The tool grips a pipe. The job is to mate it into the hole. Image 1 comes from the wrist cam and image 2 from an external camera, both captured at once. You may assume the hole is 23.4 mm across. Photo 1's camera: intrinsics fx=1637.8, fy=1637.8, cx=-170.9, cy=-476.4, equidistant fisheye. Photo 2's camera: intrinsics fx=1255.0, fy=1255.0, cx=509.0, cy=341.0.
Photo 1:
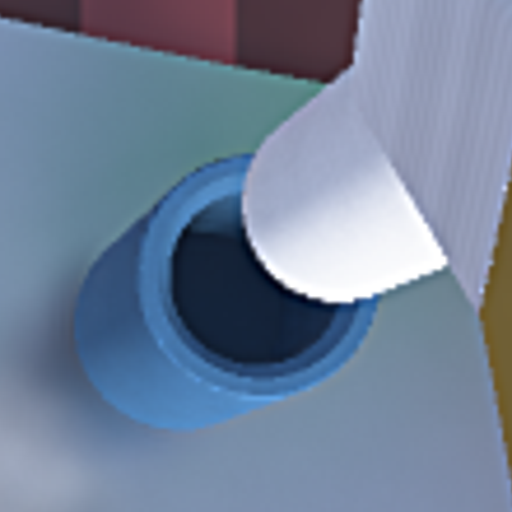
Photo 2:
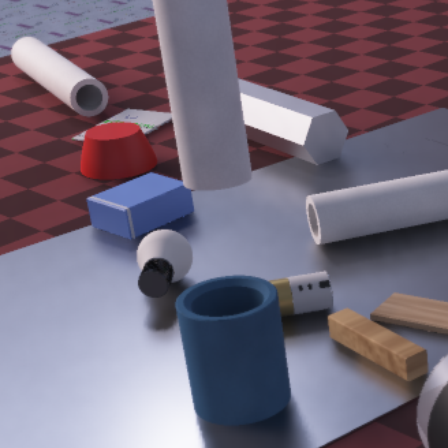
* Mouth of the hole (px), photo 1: [262, 274]
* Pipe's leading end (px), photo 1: [339, 202]
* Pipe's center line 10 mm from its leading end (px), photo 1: [368, 185]
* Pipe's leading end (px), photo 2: [218, 180]
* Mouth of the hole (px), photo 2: [226, 296]
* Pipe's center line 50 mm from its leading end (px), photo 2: [192, 16]
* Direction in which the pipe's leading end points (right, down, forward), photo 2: [0.06, 0.91, 0.41]
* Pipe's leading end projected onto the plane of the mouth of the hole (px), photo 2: [235, 292]
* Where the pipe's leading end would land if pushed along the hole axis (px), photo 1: [233, 274]

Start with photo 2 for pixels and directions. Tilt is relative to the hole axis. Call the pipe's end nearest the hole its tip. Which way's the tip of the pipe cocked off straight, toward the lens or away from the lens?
Toward

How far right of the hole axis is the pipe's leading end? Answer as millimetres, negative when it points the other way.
2.9

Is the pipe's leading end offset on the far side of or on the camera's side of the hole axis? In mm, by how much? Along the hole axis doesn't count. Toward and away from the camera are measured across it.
Far side, 2.5 mm

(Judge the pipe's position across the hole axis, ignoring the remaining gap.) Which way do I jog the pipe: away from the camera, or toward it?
toward
